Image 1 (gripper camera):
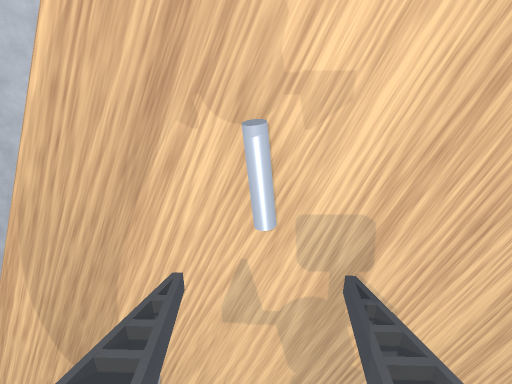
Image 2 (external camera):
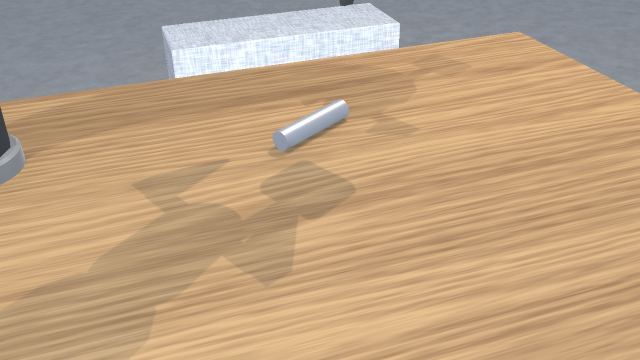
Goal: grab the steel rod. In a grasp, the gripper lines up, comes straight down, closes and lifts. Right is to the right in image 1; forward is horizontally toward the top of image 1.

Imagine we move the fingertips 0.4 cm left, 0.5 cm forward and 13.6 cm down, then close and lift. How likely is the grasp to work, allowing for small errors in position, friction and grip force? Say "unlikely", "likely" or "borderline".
likely
